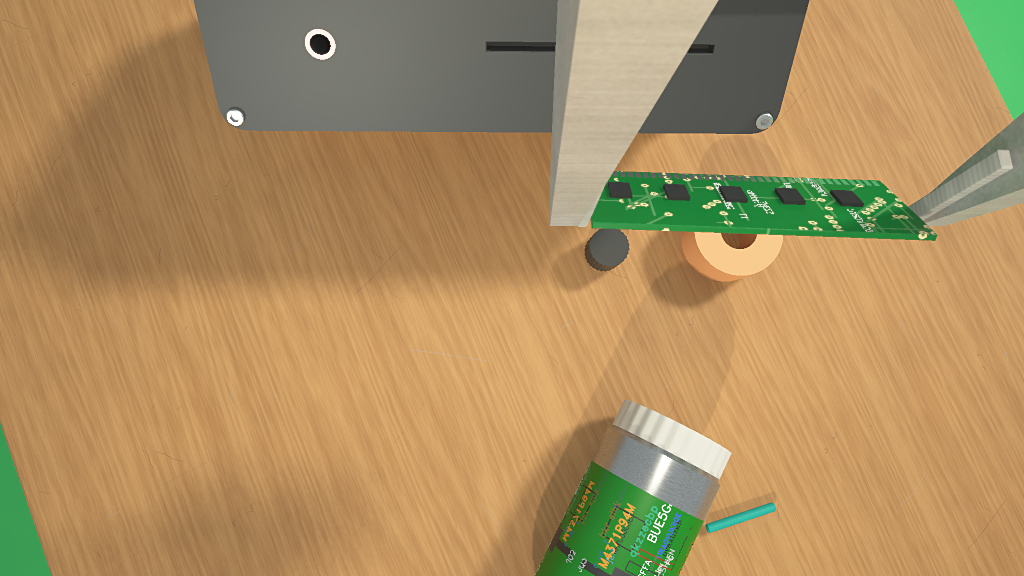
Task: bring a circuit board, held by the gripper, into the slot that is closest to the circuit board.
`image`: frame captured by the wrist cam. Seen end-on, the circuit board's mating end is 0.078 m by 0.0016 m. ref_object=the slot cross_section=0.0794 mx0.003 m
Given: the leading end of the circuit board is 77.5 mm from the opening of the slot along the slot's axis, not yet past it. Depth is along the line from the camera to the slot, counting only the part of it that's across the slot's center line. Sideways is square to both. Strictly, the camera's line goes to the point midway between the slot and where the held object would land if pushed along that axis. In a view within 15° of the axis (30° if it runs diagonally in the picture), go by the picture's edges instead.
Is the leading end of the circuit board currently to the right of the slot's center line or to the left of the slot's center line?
right

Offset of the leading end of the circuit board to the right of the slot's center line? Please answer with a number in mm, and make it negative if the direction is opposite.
13.7

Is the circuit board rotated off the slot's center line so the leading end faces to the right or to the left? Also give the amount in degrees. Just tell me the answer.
right, 1°

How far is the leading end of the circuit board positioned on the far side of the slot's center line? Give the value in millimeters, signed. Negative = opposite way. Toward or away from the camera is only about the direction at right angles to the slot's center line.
22.4

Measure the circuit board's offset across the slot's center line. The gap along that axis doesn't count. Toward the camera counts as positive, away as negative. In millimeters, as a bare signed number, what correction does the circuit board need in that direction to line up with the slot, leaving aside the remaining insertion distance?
22.4

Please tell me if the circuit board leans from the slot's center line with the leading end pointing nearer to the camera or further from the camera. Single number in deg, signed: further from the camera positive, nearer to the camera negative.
6

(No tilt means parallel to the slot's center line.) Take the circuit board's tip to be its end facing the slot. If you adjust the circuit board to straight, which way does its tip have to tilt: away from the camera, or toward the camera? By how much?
Toward the camera, 6 degrees
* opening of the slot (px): [601, 48]
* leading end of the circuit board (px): [730, 177]
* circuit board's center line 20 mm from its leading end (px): [750, 210]
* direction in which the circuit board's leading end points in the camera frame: [0.03, -0.53, 0.85]
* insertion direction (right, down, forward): [-0.04, -0.59, 0.81]
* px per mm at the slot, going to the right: 3.0
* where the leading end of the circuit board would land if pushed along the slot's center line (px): [665, 77]
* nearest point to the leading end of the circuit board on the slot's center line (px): [646, 141]
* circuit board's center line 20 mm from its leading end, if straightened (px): [755, 215]
